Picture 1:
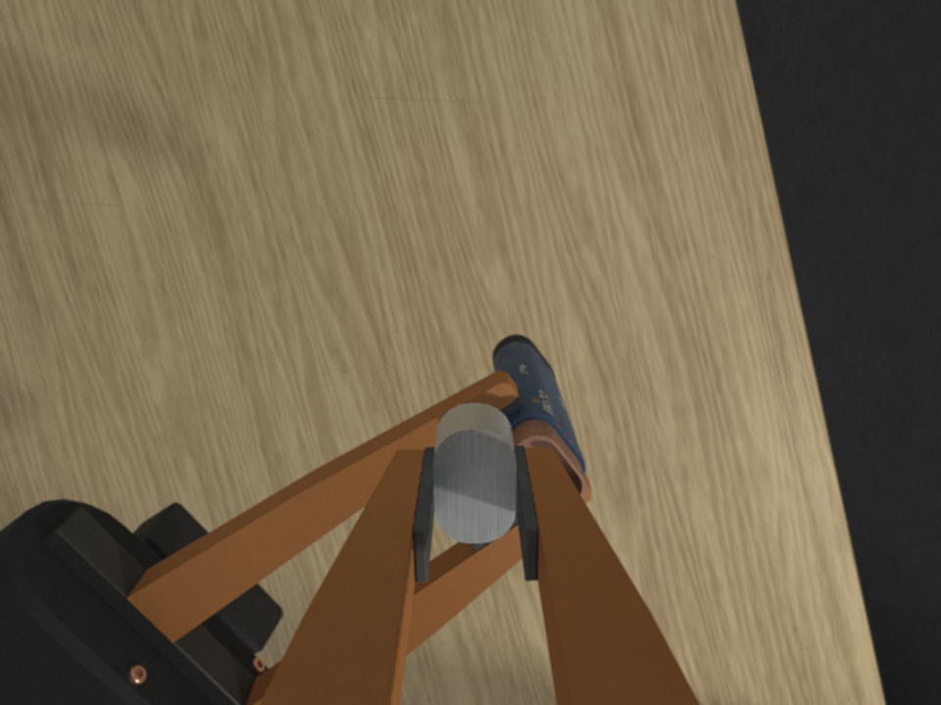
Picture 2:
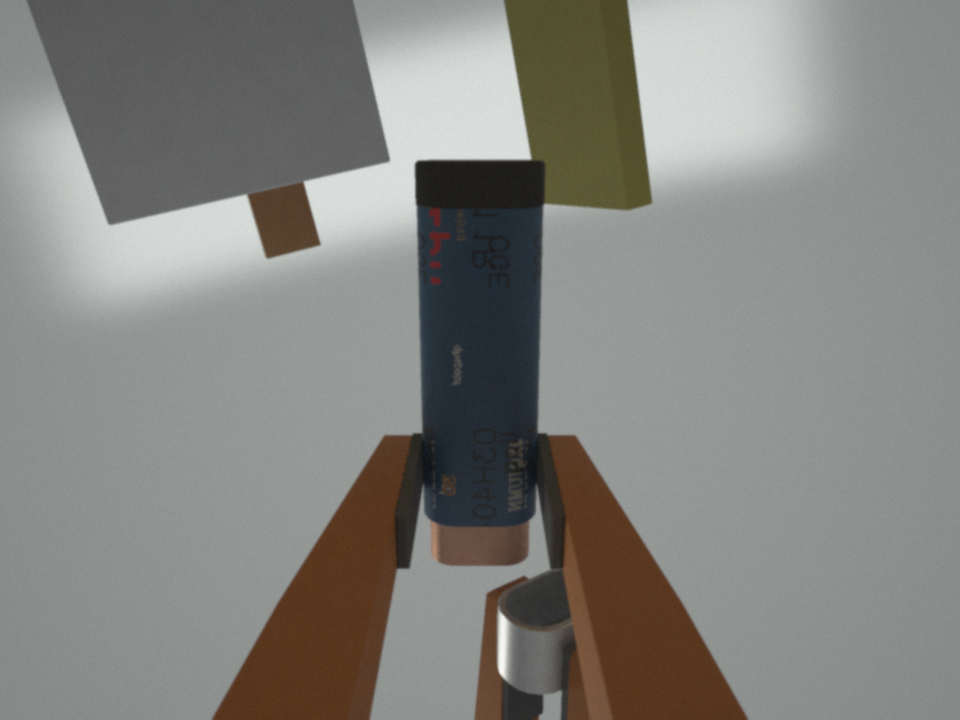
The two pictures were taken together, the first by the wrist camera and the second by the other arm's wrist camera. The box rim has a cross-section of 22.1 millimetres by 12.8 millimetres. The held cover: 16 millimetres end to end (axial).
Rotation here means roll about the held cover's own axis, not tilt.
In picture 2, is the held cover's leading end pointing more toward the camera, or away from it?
toward

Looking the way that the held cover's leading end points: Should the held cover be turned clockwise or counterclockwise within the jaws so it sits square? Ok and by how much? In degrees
0 deg
